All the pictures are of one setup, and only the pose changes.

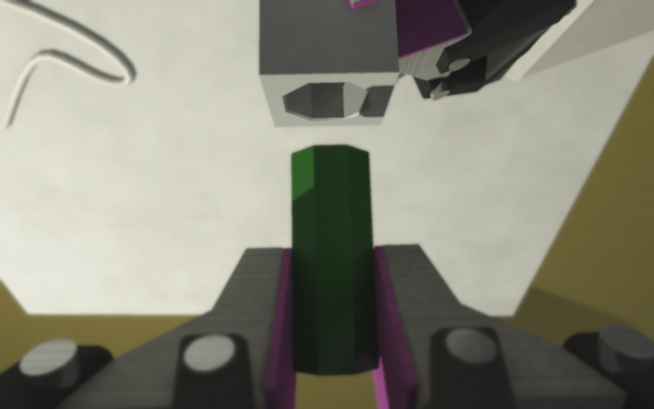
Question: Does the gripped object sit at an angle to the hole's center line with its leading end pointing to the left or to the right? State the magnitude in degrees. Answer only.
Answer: 0.0°
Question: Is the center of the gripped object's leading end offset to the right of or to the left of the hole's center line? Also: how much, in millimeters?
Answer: 0 mm
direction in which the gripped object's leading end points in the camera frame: [-0.02, -0.98, 0.19]
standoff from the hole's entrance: 9 mm

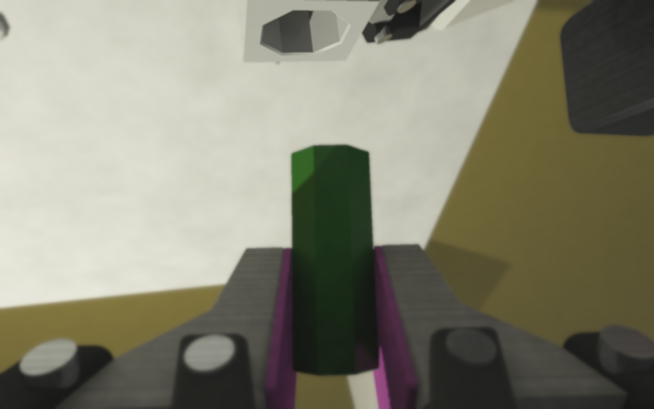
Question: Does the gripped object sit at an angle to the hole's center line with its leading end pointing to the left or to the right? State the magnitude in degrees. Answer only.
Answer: right, 5.4°
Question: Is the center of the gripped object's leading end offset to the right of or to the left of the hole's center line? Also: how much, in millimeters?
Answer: right, 2 mm
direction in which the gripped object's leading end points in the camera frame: [-0.02, -0.98, 0.19]
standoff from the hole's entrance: 22 mm

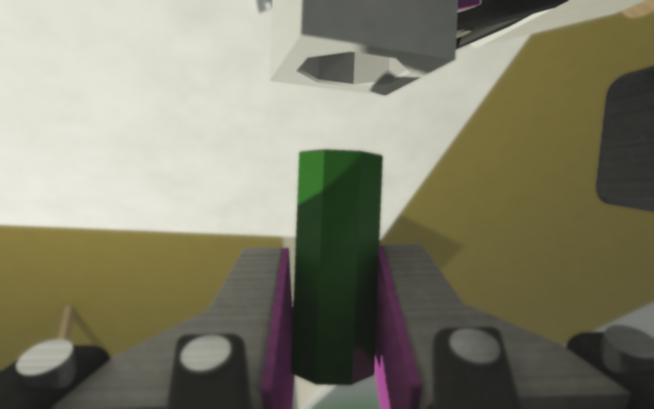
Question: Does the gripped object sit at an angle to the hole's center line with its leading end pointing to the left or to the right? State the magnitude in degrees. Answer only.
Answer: 0.0°
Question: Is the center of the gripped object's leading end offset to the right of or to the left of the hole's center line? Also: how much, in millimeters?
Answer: left, 1 mm
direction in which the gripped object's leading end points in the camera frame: [0.04, -1.00, -0.01]
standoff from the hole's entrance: 12 mm

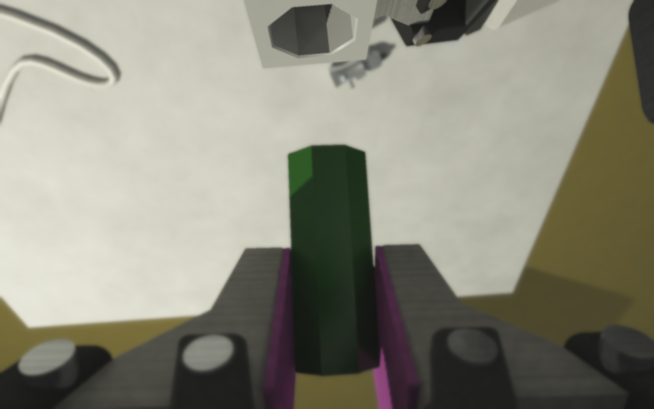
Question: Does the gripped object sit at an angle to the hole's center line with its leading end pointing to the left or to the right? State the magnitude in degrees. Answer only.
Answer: right, 2.7°
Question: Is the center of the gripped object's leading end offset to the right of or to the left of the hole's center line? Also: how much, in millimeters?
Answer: 0 mm
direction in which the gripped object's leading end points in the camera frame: [-0.05, -0.98, 0.19]
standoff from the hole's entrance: 22 mm

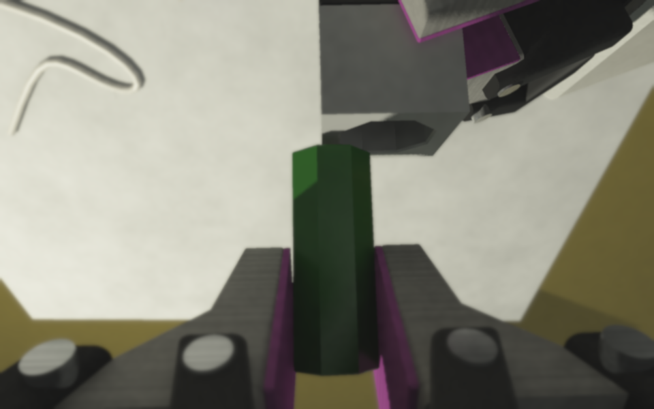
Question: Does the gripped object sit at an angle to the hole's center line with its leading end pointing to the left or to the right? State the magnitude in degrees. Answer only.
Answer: 0.0°
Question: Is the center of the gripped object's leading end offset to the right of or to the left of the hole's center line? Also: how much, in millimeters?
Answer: left, 9 mm
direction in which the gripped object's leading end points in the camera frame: [-0.02, -0.98, 0.19]
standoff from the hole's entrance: 2 mm

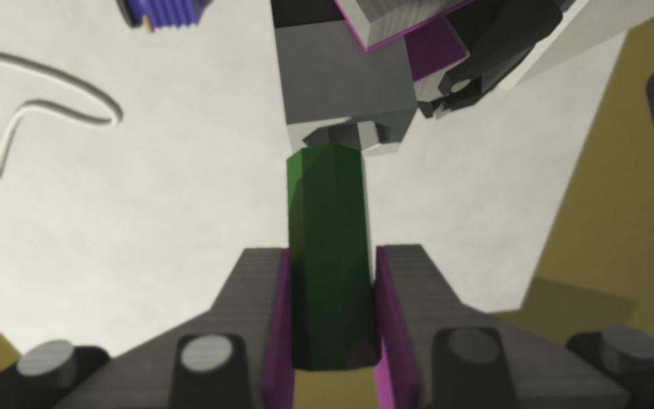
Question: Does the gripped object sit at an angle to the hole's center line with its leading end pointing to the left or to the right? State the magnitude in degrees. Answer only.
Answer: right, 5.0°
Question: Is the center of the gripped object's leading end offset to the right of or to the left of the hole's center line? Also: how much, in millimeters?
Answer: left, 4 mm
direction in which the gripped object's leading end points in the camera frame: [-0.05, -0.96, 0.26]
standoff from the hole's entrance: 3 mm

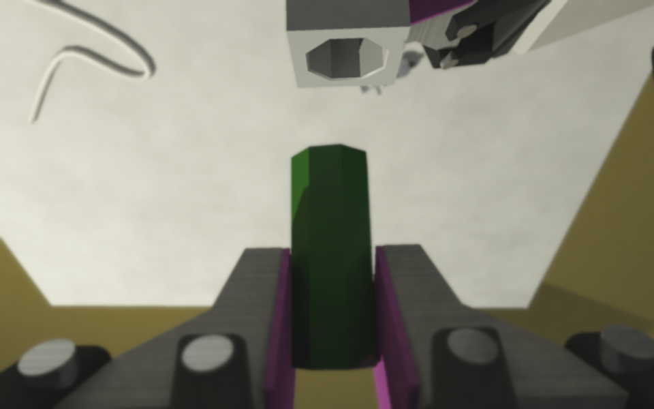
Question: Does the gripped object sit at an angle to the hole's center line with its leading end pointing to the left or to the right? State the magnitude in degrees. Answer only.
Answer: 0.0°
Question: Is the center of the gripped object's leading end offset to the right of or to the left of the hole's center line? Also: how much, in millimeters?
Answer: left, 3 mm
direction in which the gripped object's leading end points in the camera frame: [-0.02, -0.96, 0.27]
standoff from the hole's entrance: 20 mm

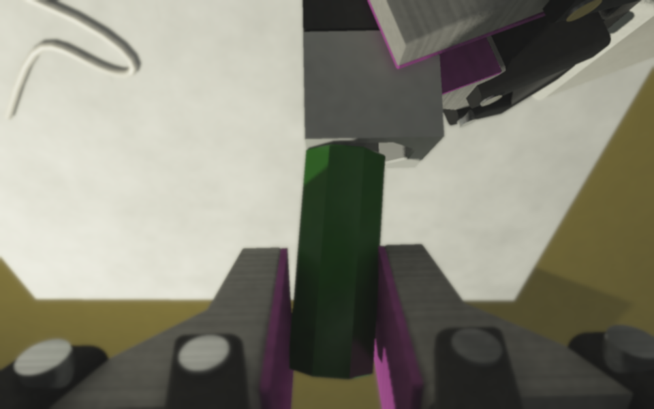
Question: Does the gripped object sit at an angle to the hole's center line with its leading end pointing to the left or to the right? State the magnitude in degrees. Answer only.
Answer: right, 5.6°
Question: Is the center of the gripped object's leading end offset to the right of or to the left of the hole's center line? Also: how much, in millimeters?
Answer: left, 4 mm
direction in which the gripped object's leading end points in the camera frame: [0.07, -0.99, 0.14]
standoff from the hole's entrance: 1 mm
